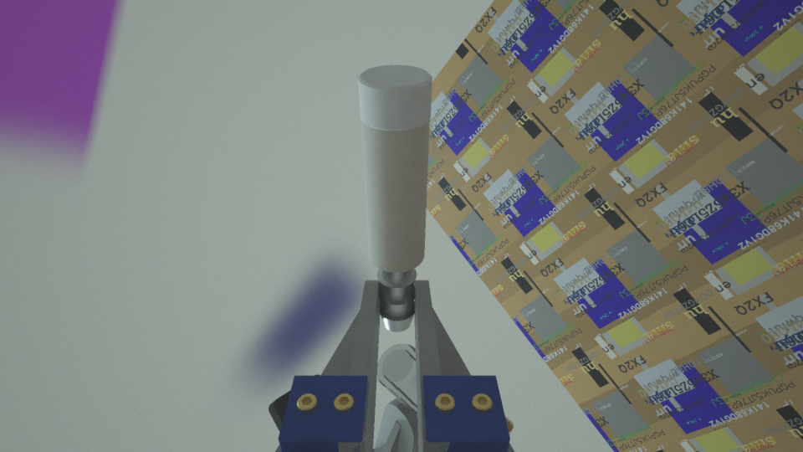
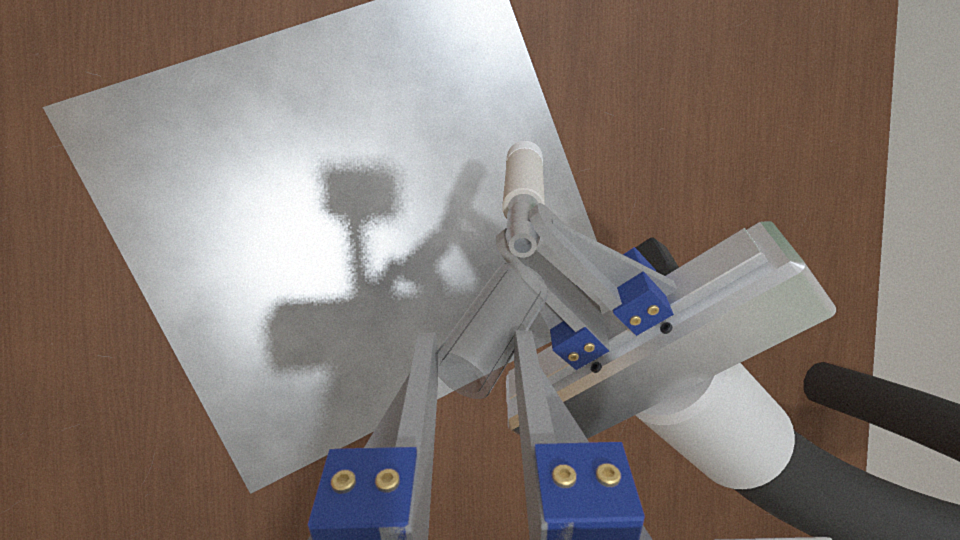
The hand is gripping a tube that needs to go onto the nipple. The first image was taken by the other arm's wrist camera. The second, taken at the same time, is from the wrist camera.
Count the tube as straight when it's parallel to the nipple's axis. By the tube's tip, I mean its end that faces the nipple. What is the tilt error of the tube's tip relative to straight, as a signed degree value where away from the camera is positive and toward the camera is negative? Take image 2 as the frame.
-10.5°
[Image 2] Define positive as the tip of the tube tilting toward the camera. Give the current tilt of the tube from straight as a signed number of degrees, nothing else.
10.5
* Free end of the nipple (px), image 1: (397, 321)
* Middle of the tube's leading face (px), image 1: (397, 365)
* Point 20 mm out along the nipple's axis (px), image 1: (397, 357)
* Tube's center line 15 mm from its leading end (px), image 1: (413, 381)
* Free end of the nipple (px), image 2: (522, 245)
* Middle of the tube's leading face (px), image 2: (521, 284)
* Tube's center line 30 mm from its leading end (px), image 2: (476, 351)
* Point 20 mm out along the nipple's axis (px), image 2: (521, 276)
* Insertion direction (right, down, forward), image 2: [0.08, -0.54, 0.84]
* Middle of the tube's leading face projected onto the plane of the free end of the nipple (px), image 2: (522, 245)
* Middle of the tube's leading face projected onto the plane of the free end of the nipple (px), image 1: (397, 320)
